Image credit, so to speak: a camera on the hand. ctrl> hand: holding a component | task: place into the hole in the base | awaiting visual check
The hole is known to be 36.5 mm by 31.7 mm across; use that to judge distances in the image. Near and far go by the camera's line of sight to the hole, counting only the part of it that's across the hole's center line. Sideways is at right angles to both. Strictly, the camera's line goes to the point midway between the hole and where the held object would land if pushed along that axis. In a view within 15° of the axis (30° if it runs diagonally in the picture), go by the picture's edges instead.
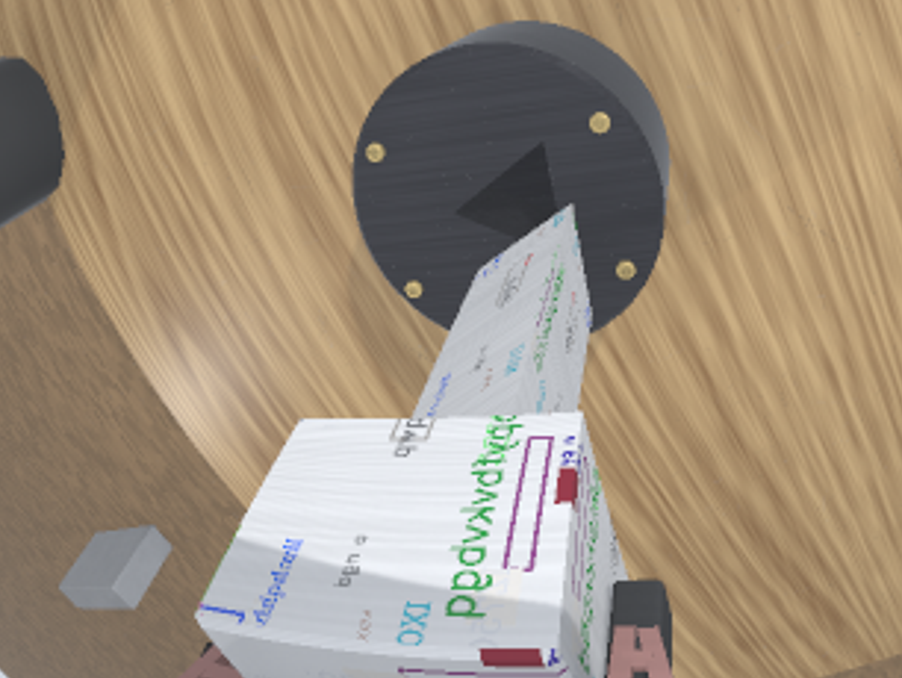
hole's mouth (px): [520, 205]
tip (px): [547, 264]
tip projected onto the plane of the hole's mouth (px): [555, 243]

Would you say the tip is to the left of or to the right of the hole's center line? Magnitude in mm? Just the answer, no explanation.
right, 14 mm

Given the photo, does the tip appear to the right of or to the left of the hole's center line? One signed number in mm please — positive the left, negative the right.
-14
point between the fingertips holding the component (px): [466, 595]

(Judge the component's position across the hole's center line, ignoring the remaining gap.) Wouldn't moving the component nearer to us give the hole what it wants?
Yes

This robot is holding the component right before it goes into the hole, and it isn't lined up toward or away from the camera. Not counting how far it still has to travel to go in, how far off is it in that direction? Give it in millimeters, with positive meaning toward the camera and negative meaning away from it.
-6 mm
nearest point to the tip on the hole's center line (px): [509, 224]
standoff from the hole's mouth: 13 mm
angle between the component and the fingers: 3°
